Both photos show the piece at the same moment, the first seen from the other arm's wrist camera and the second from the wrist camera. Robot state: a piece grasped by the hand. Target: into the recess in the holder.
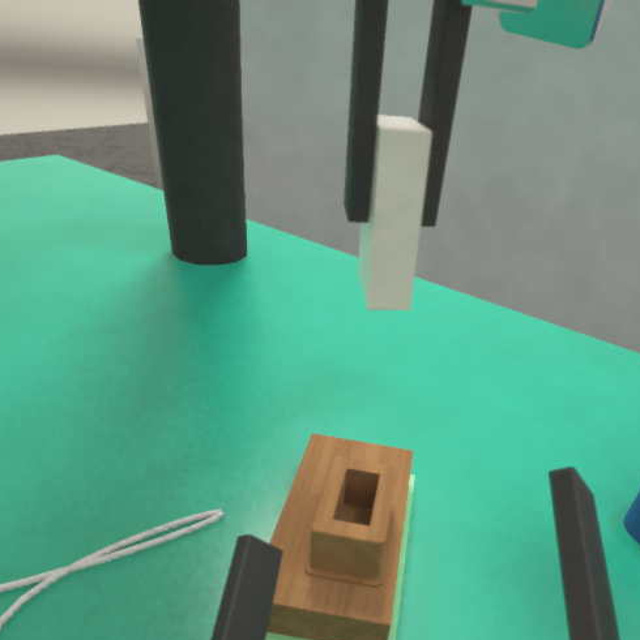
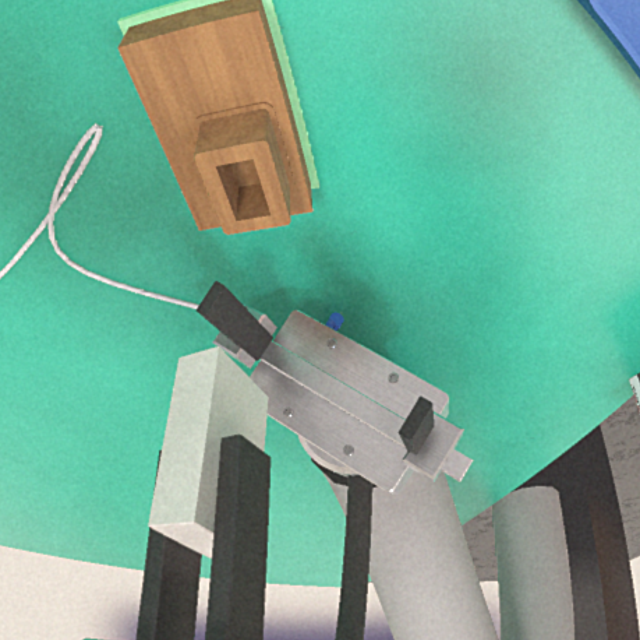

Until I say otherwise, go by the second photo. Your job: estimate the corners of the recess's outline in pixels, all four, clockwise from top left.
[215, 166], [253, 159], [271, 215], [236, 221]

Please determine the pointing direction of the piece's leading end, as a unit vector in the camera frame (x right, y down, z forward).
[0.12, -0.77, 0.63]

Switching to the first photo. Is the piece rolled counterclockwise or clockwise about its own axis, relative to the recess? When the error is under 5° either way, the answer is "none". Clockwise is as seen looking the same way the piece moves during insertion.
Counterclockwise

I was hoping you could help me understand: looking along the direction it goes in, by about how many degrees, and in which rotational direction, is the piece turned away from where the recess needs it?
15.8° counterclockwise

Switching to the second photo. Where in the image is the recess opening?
[244, 191]

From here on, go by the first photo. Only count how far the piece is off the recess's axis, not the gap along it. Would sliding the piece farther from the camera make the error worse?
Yes

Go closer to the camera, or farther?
Closer.

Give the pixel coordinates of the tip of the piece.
[382, 292]

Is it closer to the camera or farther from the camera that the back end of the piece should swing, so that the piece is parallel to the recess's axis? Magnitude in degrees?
1.9° closer

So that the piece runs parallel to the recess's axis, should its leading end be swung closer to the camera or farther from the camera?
Farther

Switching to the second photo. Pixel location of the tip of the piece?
[225, 377]

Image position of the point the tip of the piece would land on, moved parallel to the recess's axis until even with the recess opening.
[240, 181]

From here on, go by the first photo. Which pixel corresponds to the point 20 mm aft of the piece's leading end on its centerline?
[388, 219]

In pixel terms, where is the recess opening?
[357, 495]

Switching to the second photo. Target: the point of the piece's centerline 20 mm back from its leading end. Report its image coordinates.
[216, 450]

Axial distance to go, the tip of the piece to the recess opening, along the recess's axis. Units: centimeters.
7.70 cm

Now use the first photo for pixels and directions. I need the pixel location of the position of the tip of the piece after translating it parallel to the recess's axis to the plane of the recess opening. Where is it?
[359, 486]

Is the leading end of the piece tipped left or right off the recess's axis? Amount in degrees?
1.5° right

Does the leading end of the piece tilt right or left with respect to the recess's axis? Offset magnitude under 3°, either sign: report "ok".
ok

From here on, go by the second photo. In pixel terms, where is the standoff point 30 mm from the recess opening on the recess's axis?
[240, 253]

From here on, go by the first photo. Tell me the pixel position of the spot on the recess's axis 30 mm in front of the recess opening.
[364, 431]

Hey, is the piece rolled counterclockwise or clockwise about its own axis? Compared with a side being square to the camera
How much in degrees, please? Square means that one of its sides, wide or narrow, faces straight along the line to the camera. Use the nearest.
10.2° counterclockwise
